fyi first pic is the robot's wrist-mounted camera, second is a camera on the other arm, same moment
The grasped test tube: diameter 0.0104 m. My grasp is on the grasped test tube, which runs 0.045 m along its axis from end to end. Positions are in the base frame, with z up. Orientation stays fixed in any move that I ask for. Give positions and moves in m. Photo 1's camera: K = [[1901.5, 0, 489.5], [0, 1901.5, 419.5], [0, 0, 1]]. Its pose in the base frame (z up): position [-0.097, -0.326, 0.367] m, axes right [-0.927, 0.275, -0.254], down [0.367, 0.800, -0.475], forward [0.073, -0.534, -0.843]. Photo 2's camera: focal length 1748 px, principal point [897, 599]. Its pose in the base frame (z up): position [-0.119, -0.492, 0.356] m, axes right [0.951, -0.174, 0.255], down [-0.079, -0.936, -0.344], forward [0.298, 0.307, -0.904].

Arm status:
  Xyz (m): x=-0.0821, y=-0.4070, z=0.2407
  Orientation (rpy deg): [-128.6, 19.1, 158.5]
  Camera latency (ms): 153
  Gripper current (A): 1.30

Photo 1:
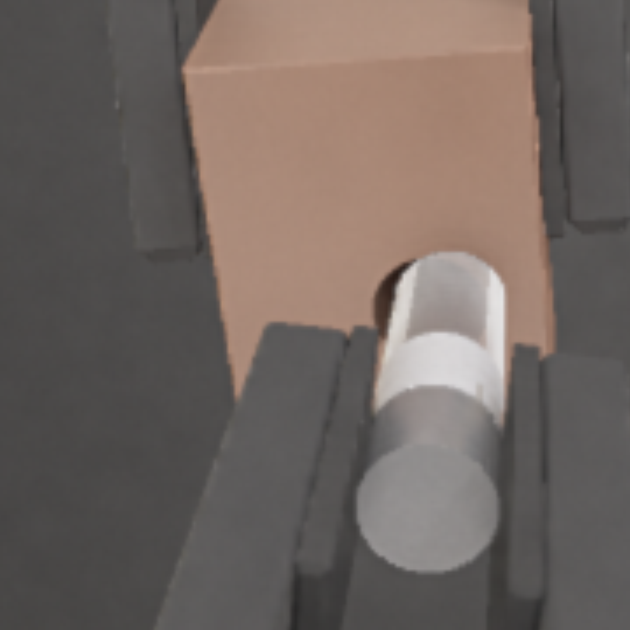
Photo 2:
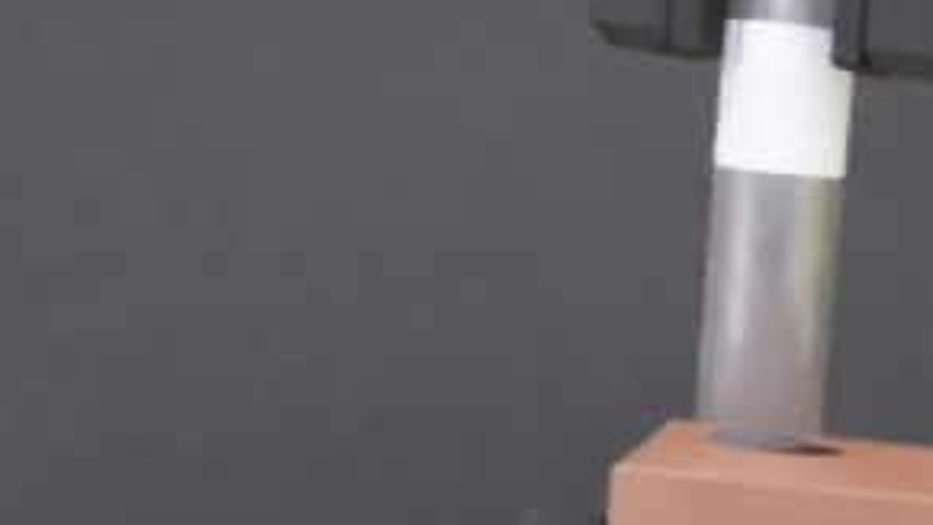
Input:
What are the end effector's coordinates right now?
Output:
x=-0.0821, y=-0.4070, z=0.2407
